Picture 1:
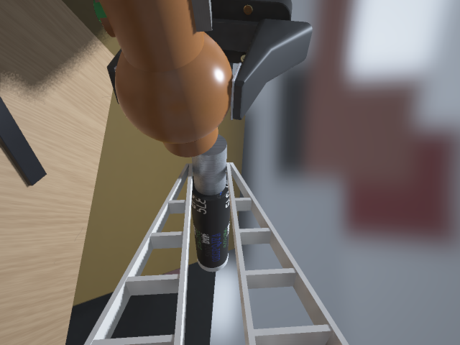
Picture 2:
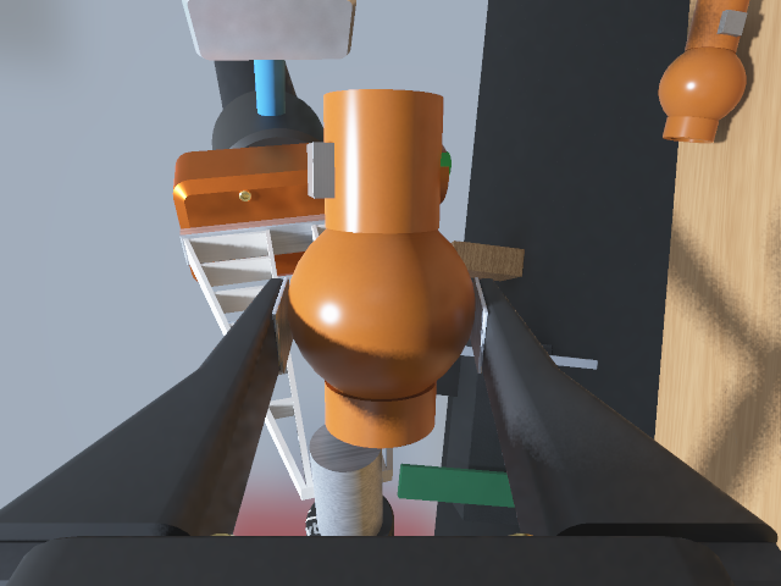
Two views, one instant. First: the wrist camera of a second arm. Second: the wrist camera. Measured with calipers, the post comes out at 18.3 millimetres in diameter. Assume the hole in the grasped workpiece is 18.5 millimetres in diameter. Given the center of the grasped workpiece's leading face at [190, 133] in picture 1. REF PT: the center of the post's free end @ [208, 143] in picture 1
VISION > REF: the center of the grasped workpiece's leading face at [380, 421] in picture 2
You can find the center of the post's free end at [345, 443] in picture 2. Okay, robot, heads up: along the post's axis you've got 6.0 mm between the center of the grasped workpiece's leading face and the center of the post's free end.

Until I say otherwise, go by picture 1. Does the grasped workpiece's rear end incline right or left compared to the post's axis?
left
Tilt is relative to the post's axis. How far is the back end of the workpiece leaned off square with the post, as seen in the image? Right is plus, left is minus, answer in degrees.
-6°
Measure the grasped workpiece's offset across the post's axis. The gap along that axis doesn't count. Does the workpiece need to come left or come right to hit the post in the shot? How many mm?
Right, 8.8 mm
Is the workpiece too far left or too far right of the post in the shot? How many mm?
Left, 8.8 mm
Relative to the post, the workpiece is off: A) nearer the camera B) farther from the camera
B
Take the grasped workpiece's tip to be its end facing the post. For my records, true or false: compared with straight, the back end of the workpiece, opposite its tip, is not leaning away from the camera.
True
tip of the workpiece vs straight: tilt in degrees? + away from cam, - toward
+16°
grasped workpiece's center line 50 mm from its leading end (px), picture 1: [162, 39]
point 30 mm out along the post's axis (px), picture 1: [206, 88]
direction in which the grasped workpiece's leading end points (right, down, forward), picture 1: [0.06, 0.47, 0.88]
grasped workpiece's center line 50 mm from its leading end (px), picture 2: [382, 220]
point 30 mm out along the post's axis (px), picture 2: [340, 347]
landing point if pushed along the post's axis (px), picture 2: [380, 438]
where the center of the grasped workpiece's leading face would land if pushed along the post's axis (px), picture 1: [191, 143]
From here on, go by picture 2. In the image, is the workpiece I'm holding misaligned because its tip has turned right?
No
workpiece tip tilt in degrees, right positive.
-2
